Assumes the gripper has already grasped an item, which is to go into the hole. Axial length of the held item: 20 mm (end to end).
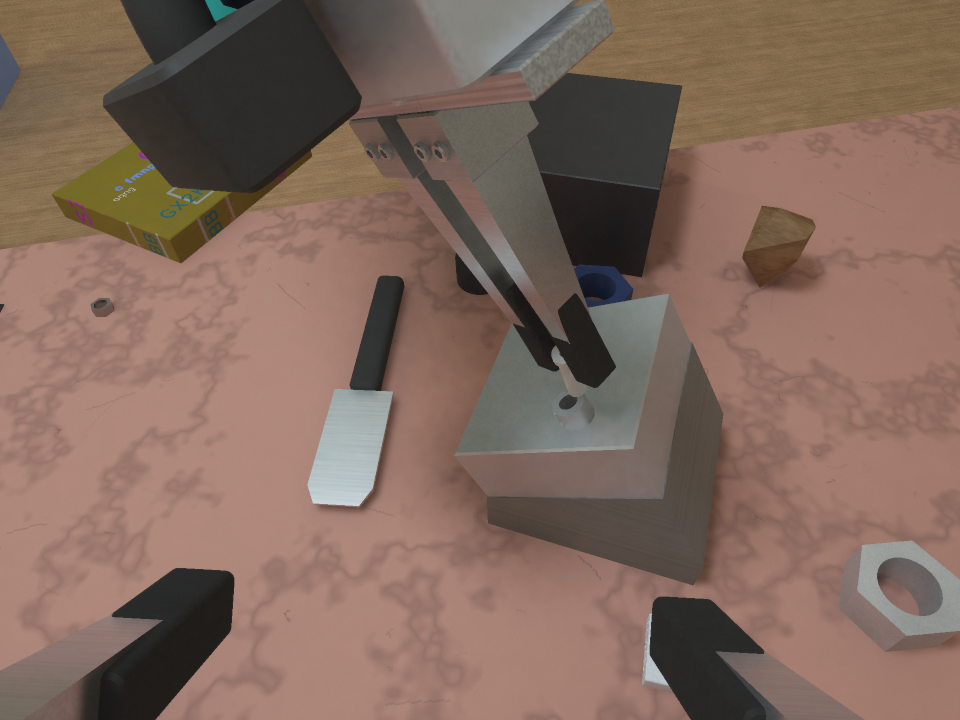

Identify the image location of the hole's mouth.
[568, 401]
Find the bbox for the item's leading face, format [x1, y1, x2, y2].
[567, 381, 586, 397]
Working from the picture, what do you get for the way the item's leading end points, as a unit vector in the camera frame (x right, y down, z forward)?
[0.30, 0.57, 0.76]
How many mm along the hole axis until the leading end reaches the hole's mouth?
1.1 mm
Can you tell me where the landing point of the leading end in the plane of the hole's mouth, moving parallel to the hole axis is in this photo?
[578, 391]
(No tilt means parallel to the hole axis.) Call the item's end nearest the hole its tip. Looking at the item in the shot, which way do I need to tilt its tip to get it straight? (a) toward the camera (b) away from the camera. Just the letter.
a
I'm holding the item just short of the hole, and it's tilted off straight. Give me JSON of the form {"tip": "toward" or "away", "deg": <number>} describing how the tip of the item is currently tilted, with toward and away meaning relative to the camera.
{"tip": "away", "deg": 16}
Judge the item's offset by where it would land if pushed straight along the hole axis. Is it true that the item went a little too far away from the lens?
Yes
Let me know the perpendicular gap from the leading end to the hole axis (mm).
5.1 mm
